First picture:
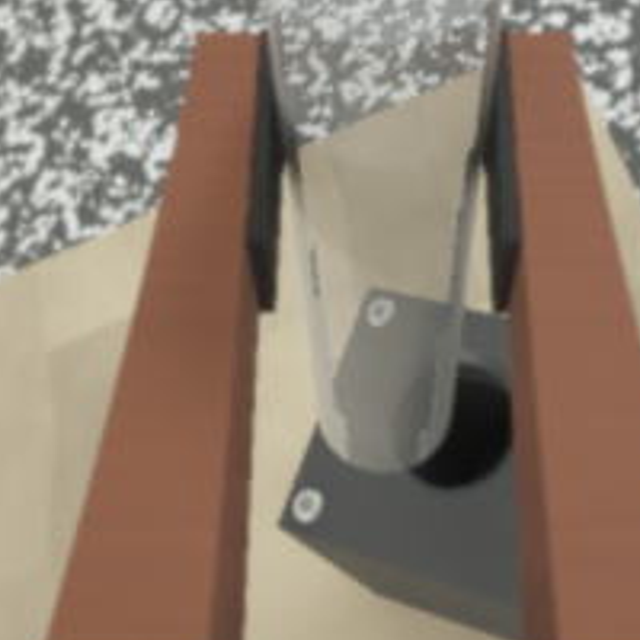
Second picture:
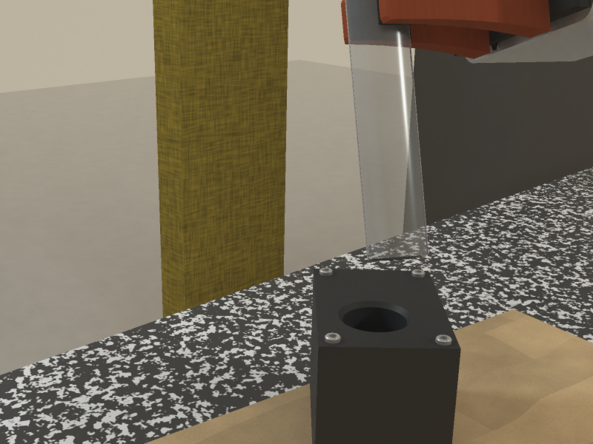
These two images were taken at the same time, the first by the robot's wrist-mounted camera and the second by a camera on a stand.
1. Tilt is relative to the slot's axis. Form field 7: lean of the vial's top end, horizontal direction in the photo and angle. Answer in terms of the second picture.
Left, 8°
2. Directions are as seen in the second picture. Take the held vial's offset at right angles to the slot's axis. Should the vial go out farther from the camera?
Yes
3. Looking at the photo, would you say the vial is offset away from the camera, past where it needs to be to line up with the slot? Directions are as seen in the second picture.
No
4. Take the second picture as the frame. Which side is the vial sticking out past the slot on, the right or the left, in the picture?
right
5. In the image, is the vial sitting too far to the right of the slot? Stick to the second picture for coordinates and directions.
Yes
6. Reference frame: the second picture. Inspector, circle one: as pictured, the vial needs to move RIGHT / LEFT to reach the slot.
Left
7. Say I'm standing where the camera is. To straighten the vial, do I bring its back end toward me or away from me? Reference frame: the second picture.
Toward
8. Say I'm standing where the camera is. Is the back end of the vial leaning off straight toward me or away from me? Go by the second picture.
Away
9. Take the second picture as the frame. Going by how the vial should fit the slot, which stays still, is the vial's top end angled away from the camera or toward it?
The top end is angled 17 degrees away from the camera.
